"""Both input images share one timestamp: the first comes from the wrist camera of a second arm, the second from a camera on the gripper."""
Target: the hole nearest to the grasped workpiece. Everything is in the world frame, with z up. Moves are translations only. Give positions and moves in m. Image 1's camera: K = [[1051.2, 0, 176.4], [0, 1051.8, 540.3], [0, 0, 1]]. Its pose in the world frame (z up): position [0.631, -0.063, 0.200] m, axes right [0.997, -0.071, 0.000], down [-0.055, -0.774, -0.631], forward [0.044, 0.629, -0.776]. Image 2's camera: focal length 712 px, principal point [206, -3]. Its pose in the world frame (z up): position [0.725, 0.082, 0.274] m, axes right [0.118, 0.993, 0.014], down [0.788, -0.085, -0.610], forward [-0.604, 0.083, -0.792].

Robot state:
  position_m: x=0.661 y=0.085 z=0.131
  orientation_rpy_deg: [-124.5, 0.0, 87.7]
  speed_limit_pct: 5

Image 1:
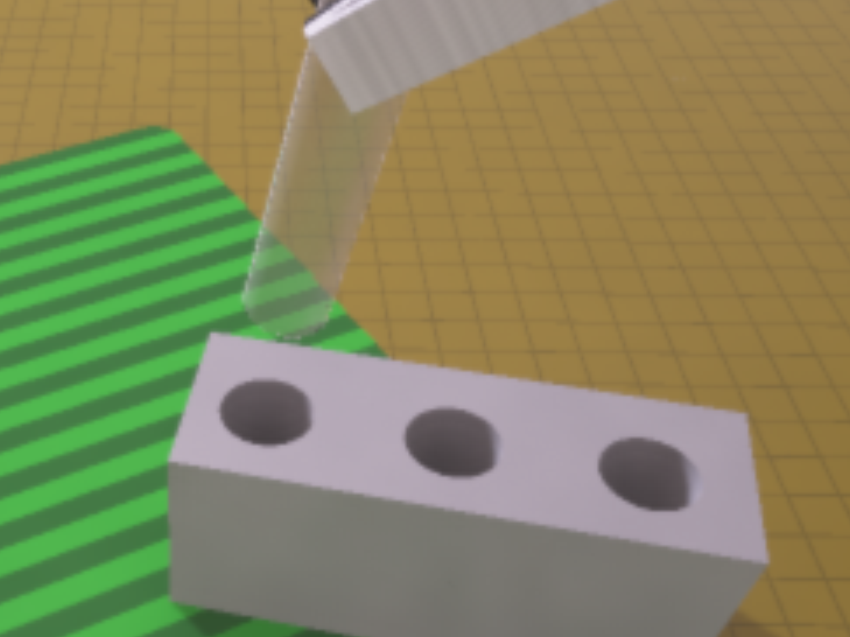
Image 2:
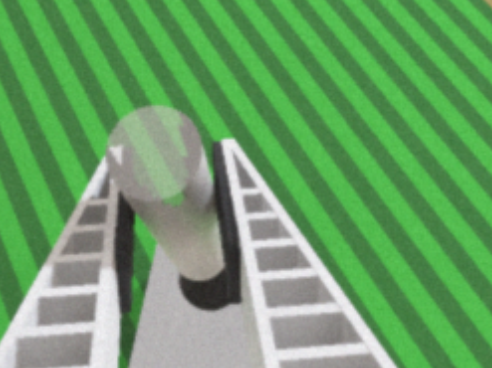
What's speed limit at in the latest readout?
5%

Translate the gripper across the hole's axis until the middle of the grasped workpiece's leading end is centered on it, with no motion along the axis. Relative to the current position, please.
x=-0.001 y=0.003 z=0.000
